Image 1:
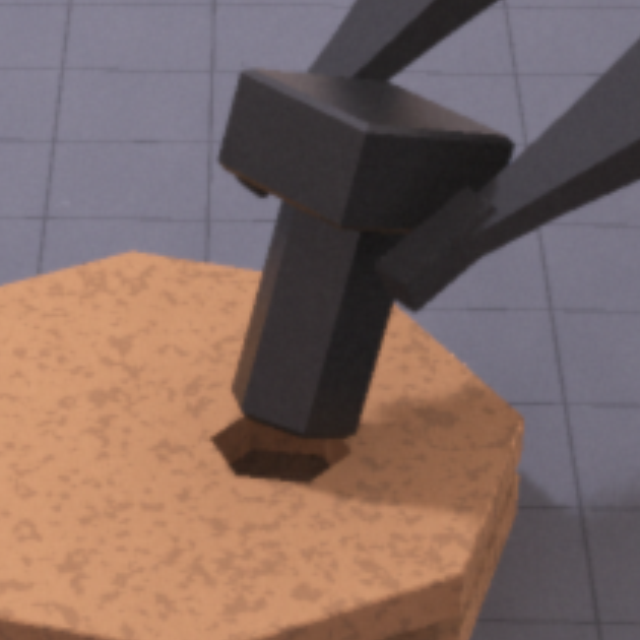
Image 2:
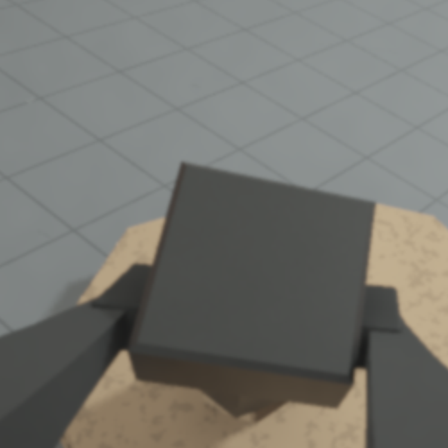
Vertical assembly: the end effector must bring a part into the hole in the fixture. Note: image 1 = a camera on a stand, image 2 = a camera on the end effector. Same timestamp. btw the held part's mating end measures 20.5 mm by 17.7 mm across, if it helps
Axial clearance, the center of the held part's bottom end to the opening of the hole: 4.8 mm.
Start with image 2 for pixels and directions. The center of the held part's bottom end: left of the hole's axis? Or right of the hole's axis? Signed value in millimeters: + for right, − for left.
-1

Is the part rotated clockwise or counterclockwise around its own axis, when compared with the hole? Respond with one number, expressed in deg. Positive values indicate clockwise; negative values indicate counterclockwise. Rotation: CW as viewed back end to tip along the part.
16

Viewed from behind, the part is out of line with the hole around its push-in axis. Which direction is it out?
Clockwise

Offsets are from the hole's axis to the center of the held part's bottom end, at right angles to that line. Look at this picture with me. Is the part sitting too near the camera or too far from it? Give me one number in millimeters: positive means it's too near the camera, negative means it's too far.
+1 mm

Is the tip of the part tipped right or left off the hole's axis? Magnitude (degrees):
left, 2°

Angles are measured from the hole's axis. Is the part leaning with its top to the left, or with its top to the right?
Top to the right

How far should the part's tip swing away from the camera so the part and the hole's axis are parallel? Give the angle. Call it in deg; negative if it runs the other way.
-21

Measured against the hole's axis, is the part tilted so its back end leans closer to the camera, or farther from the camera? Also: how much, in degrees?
closer, 21°
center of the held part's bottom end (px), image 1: (291, 418)
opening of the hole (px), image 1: (280, 445)
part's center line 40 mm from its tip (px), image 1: (362, 160)
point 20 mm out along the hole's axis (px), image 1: (285, 331)
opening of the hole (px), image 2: (250, 378)
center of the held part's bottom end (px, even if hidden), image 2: (245, 368)
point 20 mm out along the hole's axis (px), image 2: (253, 312)
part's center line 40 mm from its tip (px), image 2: (260, 290)
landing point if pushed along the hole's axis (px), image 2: (245, 382)
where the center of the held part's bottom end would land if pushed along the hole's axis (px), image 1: (290, 445)
